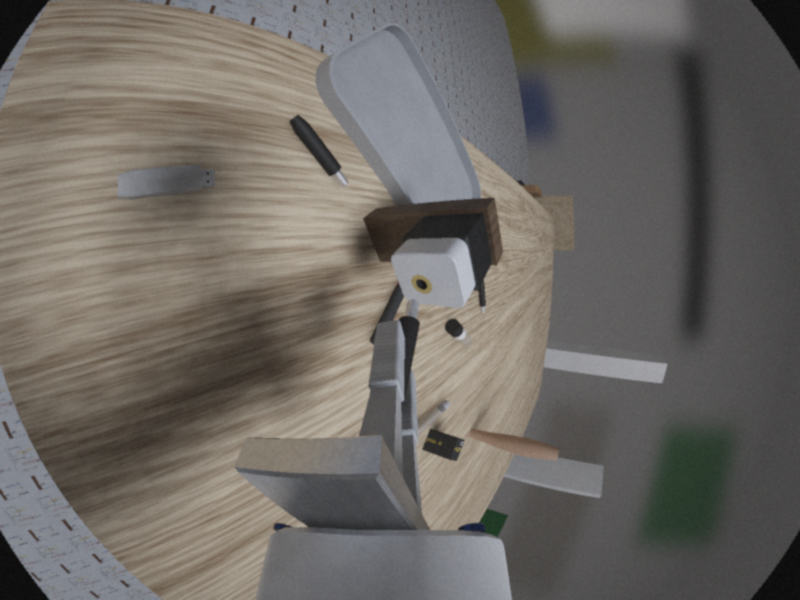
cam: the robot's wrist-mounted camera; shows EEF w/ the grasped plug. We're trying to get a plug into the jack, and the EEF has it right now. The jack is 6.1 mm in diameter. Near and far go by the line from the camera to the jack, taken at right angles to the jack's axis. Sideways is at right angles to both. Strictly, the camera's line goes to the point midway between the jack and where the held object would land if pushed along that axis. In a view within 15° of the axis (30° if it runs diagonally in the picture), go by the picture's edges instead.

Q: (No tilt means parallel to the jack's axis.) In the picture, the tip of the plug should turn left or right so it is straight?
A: right

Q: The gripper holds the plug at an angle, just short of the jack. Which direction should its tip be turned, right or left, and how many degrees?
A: Right, 19 degrees

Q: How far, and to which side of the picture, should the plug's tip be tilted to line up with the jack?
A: 19° to the right

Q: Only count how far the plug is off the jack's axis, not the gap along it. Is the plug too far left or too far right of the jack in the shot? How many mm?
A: Right, 1.9 mm

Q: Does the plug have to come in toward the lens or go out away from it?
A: in

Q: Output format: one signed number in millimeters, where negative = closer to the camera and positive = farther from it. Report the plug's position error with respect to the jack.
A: 1.9
